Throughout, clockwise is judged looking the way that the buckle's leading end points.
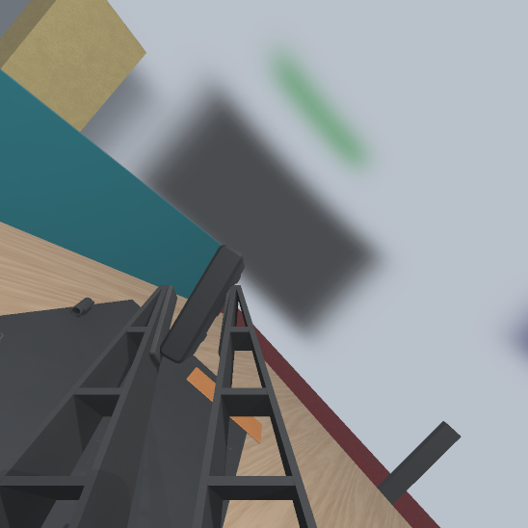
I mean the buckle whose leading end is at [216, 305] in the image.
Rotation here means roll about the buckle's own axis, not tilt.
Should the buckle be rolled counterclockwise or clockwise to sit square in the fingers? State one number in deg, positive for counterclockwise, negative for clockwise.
+30
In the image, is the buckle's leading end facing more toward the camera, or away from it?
Away
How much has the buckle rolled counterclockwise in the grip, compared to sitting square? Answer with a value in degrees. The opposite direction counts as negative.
-30
